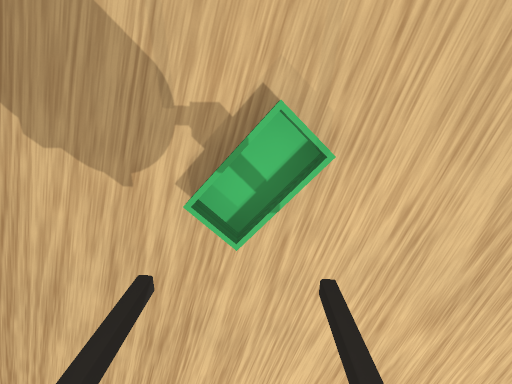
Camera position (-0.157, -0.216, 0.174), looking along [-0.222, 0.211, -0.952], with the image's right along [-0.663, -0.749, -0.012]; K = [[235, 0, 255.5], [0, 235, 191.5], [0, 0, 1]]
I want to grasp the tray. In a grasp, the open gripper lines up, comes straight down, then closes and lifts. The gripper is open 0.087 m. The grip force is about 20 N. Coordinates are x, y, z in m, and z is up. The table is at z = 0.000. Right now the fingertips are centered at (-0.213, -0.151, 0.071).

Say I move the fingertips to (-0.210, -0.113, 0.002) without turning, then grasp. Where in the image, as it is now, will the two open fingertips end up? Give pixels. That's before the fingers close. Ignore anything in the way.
(156, 250) and (260, 252)

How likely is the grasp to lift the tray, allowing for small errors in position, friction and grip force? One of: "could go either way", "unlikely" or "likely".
unlikely

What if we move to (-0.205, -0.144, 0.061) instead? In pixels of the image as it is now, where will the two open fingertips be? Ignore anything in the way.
(143, 269) and (296, 273)

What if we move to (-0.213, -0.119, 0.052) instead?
(133, 290) and (270, 293)

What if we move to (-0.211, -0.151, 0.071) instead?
(151, 281) and (317, 285)

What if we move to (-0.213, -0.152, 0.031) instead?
(180, 242) and (306, 245)
